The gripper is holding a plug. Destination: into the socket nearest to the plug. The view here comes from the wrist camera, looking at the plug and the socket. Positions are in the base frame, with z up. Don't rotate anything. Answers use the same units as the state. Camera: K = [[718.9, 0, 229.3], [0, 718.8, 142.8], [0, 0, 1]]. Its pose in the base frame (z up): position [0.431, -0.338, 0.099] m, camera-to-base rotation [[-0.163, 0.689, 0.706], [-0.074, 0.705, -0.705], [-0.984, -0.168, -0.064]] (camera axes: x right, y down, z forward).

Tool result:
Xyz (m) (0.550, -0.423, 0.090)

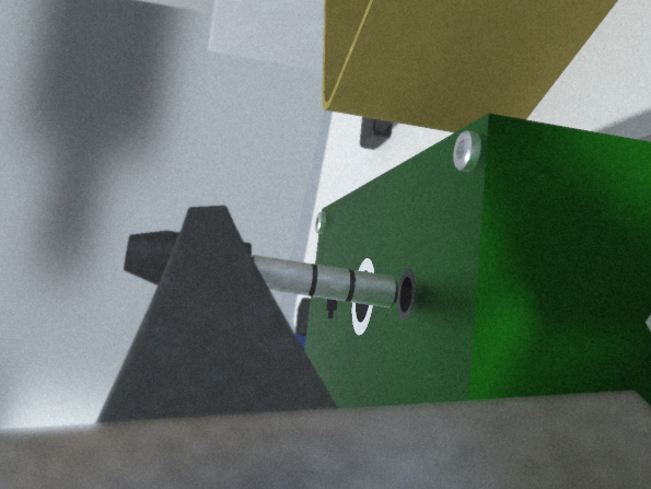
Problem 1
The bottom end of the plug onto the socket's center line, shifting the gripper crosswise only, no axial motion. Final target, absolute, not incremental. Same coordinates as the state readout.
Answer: (0.550, -0.423, 0.090)
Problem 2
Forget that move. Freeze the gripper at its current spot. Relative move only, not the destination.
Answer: (0.000, 0.000, 0.000)
